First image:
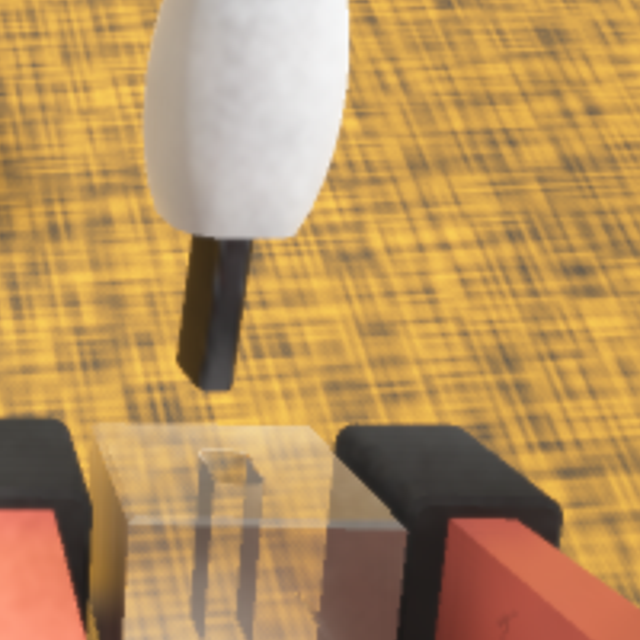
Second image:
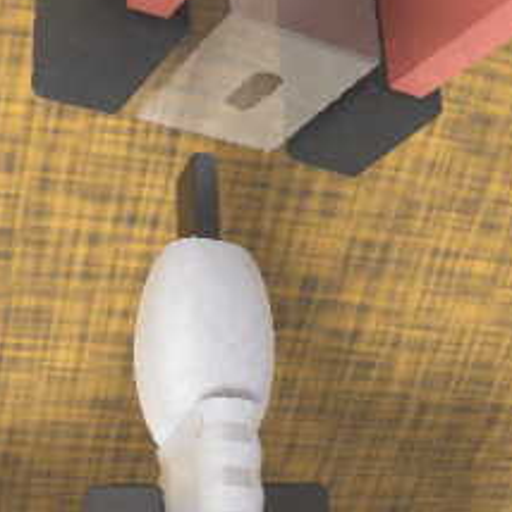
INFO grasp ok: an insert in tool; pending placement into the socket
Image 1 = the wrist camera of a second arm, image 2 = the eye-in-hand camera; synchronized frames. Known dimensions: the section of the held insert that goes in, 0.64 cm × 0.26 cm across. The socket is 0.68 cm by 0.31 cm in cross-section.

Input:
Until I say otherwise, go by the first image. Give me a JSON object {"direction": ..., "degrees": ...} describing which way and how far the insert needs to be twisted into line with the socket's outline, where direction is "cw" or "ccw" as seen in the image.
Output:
{"direction": "cw", "degrees": 7.7}
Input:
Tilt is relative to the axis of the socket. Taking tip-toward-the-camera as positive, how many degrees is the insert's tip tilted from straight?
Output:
-6.2 degrees
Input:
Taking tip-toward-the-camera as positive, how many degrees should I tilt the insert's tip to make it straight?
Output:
6.2 degrees
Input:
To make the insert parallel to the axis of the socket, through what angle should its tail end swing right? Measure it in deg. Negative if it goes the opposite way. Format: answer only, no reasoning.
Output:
-3.8
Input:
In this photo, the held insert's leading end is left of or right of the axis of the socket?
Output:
Left
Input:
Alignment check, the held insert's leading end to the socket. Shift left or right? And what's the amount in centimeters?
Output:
Right, 0.2 cm
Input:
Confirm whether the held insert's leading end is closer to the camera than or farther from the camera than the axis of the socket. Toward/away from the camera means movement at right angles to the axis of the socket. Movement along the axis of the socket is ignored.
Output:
Farther
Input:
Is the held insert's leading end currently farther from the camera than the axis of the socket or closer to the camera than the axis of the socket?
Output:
Farther
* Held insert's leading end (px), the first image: (203, 376)
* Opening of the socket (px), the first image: (231, 466)
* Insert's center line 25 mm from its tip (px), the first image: (251, 20)
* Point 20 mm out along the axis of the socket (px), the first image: (253, 151)
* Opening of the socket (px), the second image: (253, 91)
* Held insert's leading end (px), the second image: (195, 170)
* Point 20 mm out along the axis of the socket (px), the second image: (261, 281)
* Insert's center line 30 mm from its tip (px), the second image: (206, 440)
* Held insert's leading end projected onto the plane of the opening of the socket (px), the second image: (194, 144)
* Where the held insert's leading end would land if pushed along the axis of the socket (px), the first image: (200, 416)
